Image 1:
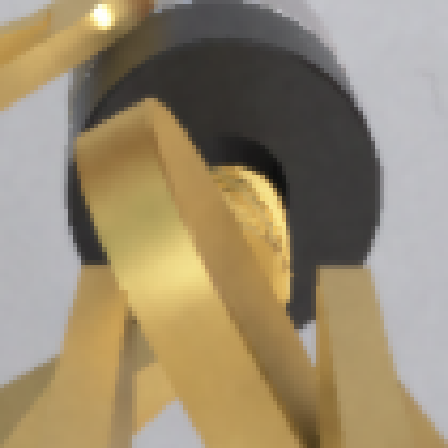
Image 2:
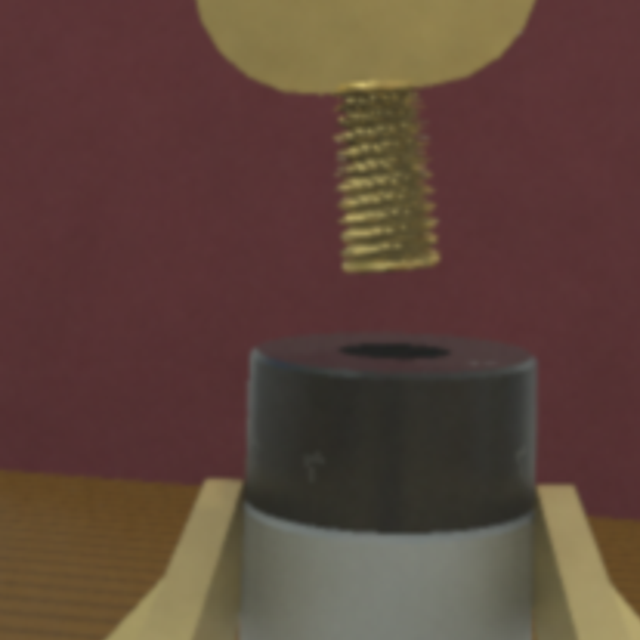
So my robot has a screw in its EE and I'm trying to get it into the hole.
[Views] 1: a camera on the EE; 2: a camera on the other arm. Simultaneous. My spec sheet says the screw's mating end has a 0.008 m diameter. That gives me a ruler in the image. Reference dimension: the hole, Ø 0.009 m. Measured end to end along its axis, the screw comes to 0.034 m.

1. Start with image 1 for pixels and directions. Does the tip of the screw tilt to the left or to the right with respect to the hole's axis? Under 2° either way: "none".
right

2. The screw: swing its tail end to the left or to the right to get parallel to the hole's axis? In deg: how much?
right, 3°
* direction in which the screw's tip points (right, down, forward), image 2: [0.08, 0.99, -0.09]
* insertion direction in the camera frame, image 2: [-0.03, 0.99, -0.11]
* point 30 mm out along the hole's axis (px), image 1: (258,371)
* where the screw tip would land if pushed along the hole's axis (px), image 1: (223,189)
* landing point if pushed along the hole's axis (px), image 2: (388,350)
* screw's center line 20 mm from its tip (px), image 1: (226,311)
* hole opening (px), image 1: (225,196)

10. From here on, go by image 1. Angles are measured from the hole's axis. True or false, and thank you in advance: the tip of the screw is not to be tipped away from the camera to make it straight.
True

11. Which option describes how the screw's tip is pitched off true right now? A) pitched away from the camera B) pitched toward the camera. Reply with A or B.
A
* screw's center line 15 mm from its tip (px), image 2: (376,77)
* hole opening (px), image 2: (394,351)
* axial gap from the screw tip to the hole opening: 6.6 mm
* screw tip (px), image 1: (229,222)
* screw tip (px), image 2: (391,266)
